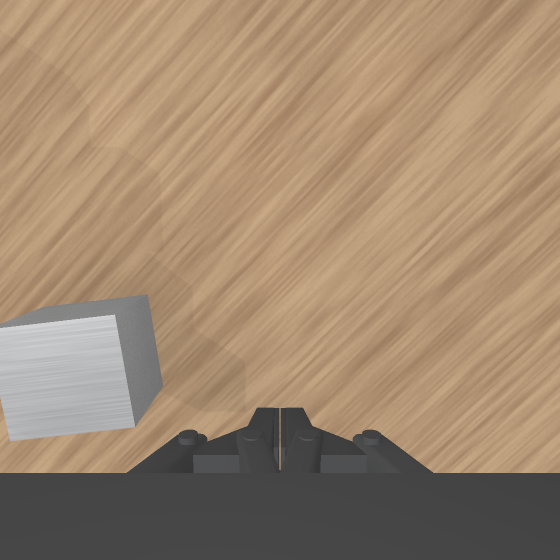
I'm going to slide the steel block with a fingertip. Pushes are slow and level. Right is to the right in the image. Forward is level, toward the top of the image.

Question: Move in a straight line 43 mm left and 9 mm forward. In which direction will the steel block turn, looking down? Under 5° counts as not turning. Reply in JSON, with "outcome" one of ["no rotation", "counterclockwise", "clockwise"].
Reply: {"outcome": "clockwise"}

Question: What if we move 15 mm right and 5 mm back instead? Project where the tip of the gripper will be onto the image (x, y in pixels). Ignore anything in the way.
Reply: (332, 449)

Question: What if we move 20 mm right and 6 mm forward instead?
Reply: (348, 415)

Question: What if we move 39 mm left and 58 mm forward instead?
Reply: (136, 230)
